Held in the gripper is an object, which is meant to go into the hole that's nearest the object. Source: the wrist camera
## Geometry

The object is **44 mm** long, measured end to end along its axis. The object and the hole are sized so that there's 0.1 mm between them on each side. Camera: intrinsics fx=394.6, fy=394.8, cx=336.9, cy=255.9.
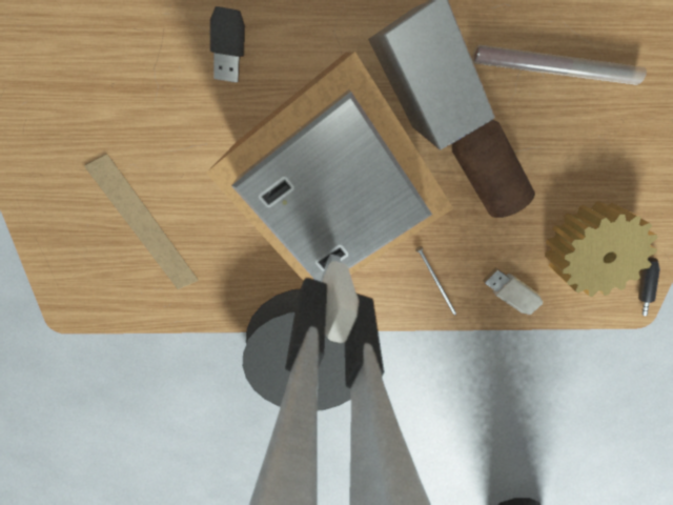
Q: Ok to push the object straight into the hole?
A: Not yet. Swing the object's rear end 4.1° left and 3.3° away from the camera, pivoting on its tip. Turn it 33.4° clockwise, as seen from its rear end. Shift the object 0.7 mm right and 2.9 mm toward the camera. Then slide it straight in.
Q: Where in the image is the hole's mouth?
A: (331, 258)
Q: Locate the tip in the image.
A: (330, 267)
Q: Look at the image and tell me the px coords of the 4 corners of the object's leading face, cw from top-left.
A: (330, 253), (340, 256), (330, 280), (320, 278)
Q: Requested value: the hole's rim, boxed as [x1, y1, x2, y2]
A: [317, 246, 346, 269]
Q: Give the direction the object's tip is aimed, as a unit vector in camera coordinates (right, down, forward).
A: [-0.10, -0.40, 0.91]
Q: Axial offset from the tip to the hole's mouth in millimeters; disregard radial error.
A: 3.0 mm
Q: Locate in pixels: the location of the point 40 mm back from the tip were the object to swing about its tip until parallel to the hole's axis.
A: (332, 325)
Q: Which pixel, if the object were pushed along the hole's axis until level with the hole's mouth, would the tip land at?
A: (330, 264)
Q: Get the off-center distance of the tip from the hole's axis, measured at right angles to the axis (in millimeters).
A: 3.0 mm
